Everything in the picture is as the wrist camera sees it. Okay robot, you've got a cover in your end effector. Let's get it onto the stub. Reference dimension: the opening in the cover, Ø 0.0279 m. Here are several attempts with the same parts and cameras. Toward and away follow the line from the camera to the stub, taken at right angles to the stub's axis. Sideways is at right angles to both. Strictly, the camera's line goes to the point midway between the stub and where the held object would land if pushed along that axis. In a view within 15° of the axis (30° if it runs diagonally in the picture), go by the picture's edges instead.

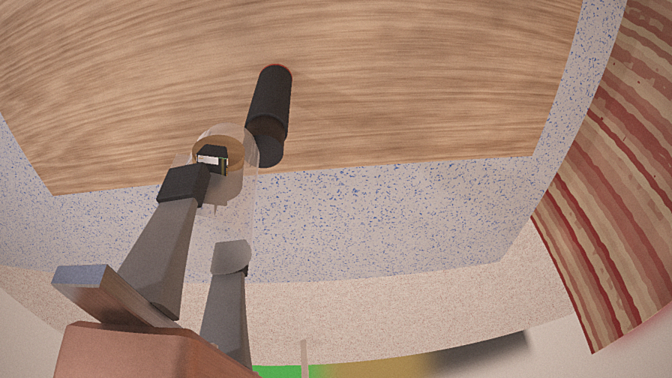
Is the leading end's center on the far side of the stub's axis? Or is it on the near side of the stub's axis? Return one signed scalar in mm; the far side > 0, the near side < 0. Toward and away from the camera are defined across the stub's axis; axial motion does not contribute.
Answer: -3.5
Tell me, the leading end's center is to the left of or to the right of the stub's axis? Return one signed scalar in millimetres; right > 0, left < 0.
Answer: -19.9
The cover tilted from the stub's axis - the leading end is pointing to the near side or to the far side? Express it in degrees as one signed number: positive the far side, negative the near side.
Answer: +1
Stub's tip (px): [262, 152]

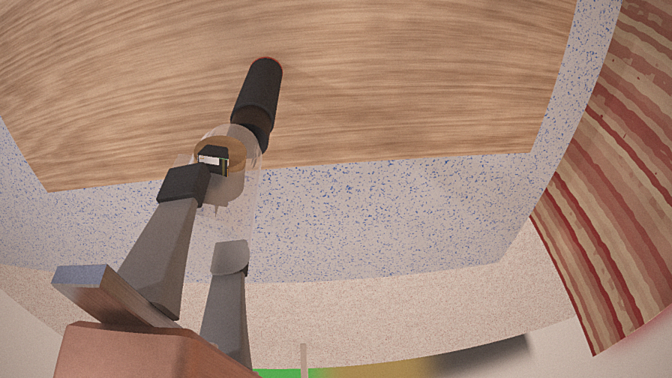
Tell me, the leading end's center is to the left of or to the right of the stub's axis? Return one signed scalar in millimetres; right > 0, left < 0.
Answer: -7.2
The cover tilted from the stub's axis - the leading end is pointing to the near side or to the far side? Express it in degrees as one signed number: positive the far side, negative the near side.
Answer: 0
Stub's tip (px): [246, 141]

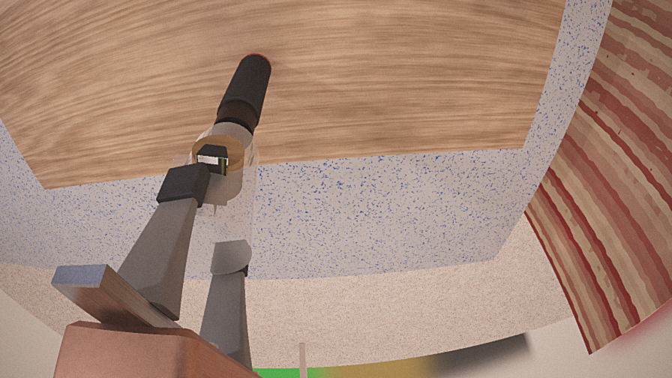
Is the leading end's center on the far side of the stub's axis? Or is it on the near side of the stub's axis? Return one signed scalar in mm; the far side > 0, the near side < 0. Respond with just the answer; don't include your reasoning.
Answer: -0.5
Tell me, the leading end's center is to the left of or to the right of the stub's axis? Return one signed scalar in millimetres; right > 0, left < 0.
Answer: +0.2
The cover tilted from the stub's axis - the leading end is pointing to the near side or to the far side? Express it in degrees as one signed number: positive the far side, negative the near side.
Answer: 0
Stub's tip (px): [231, 135]

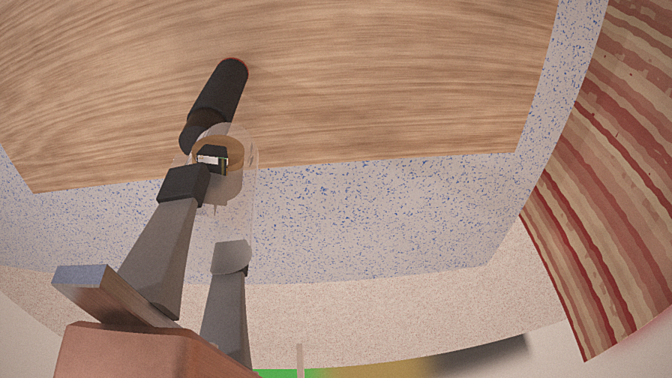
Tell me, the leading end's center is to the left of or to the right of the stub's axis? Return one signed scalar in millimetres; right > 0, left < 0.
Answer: +17.1
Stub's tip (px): [198, 144]

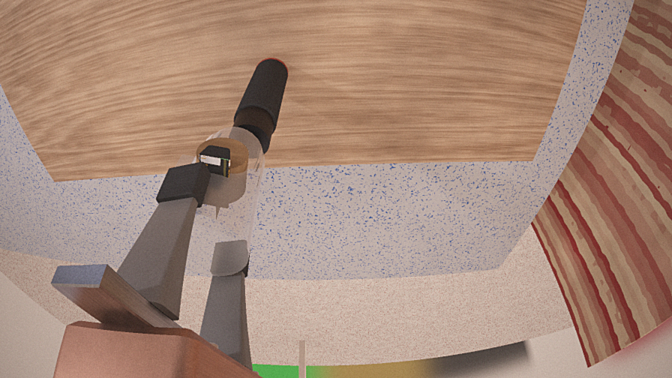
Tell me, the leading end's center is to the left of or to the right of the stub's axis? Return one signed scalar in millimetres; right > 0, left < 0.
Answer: -5.7
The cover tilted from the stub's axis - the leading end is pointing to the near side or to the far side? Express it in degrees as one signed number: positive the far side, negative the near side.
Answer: +3
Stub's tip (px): [248, 142]

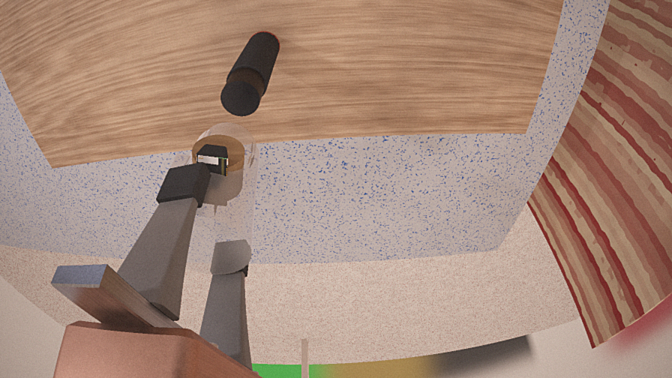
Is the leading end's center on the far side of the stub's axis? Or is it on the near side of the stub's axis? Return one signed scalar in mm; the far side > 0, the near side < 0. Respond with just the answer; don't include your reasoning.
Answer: +13.0
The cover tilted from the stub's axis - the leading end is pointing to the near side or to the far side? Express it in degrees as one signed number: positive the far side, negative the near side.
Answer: +1
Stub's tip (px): [240, 99]

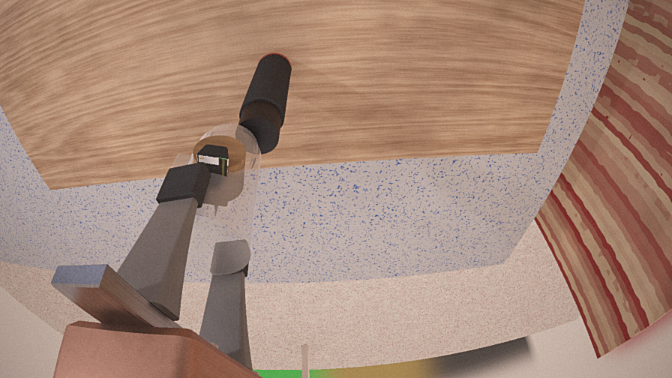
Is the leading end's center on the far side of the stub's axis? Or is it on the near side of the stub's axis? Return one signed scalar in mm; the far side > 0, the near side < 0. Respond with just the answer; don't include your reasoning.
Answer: +7.9
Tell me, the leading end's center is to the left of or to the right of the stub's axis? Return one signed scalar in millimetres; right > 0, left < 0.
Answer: -12.8
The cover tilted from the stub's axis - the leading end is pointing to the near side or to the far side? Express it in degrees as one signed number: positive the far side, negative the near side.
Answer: 0
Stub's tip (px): [257, 136]

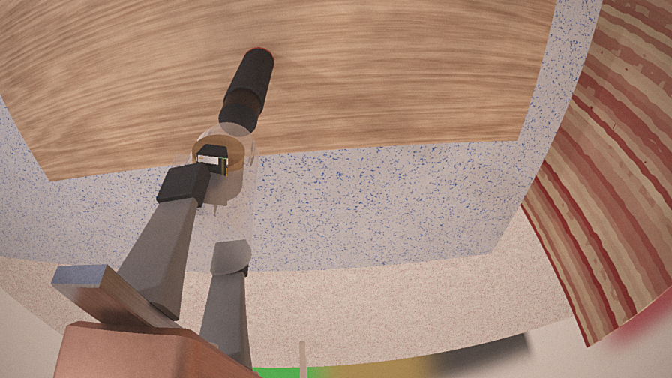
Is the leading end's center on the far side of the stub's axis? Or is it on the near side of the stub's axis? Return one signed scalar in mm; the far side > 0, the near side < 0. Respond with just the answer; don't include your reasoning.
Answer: 0.0
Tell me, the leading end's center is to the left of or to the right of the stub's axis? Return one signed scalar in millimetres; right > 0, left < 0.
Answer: 0.0
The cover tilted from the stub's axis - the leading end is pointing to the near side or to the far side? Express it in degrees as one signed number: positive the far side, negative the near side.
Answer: 0
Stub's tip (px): [237, 120]
